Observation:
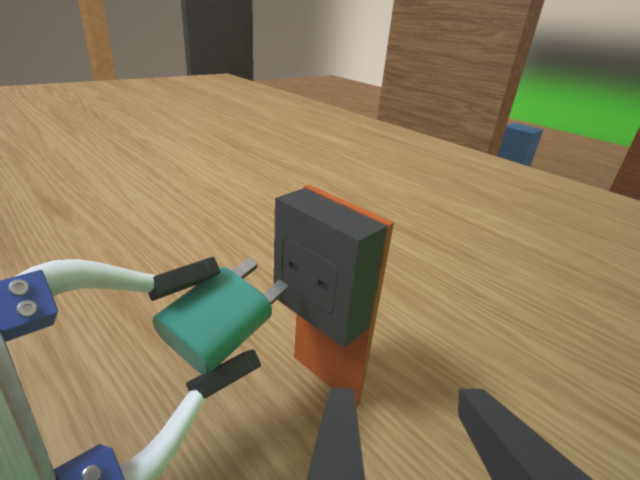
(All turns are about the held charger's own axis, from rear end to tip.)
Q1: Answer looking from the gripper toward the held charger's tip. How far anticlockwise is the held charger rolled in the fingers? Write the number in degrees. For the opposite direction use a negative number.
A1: 31

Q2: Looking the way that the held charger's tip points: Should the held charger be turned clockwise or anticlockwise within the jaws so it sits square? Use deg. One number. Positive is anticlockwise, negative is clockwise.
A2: -31
